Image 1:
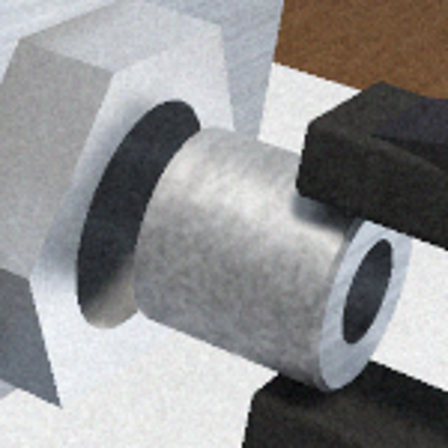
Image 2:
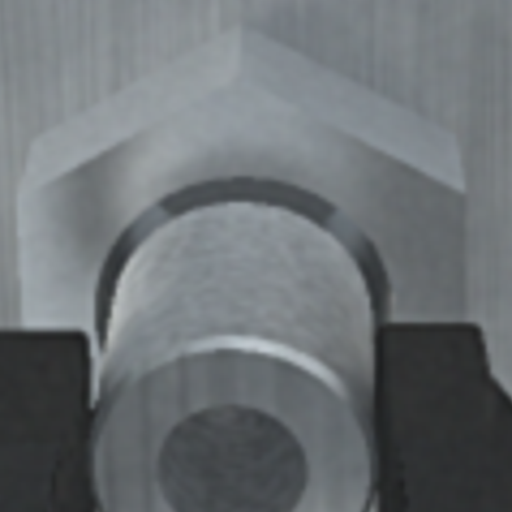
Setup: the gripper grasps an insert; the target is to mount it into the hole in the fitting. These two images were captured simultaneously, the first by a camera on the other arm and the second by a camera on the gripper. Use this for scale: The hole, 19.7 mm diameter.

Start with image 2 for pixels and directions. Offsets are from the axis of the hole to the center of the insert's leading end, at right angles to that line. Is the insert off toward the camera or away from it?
toward
